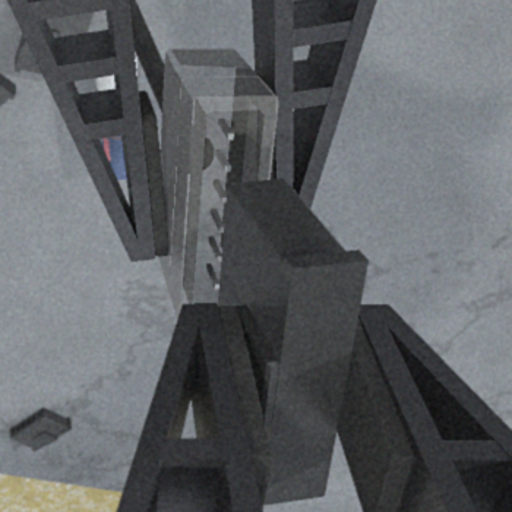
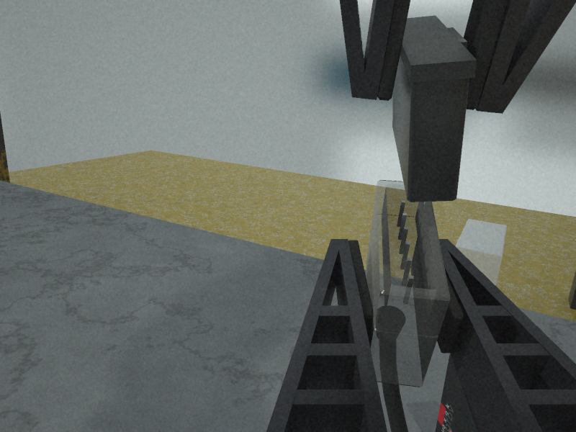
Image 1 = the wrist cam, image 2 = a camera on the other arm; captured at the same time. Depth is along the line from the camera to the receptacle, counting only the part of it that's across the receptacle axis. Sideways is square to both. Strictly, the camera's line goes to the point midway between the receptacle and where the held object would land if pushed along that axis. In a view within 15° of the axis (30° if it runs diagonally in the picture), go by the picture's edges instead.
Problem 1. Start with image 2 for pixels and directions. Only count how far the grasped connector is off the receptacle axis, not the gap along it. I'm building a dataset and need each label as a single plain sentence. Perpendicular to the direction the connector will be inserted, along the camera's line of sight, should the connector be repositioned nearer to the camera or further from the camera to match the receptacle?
It should be repositioned nearer to the camera.

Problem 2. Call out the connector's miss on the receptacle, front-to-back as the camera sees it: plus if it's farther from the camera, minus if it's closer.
+3.1 mm

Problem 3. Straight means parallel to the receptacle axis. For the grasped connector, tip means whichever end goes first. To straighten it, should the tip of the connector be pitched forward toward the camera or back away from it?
The tip should be pitched back away from the camera.

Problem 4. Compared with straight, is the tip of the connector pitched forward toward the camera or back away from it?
The tip is pitched forward toward the camera.

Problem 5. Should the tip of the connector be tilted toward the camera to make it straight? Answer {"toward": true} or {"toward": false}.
{"toward": false}

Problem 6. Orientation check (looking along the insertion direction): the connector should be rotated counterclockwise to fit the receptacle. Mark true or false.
False

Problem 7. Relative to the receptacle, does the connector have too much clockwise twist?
No.

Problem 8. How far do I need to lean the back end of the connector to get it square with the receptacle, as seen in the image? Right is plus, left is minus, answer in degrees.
7°

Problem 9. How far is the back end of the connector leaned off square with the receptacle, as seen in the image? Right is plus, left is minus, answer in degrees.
-7°

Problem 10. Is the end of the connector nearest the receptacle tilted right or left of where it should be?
right
